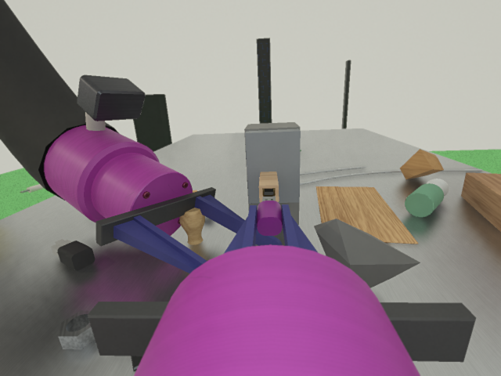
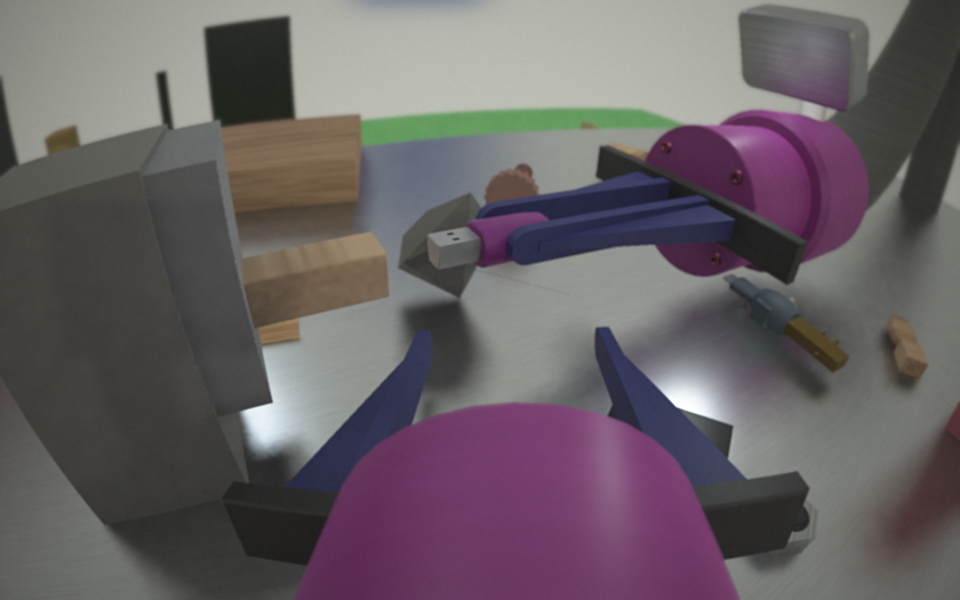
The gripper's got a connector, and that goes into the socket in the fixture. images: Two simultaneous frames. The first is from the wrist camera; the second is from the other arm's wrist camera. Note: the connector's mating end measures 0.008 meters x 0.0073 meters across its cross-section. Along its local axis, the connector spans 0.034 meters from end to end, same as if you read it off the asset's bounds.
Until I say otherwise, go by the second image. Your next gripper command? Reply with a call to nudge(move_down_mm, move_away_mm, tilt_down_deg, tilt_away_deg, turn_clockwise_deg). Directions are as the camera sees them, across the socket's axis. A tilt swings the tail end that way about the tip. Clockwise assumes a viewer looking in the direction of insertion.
nudge(0.0, 0.0, 0, 0, 0)
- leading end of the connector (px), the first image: (269, 201)
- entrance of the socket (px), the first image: (268, 193)
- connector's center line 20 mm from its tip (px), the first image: (269, 215)
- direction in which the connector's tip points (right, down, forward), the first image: [0.06, -0.32, 0.94]
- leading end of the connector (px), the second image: (433, 252)
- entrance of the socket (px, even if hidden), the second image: (379, 263)
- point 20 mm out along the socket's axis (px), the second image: (451, 249)
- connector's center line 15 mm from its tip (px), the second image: (484, 242)
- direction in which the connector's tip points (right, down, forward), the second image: [-0.89, 0.22, -0.40]
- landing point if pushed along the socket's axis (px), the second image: (379, 263)
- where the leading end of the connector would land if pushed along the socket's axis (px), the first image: (268, 193)

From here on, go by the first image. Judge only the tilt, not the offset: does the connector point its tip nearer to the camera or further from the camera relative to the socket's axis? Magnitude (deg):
0°
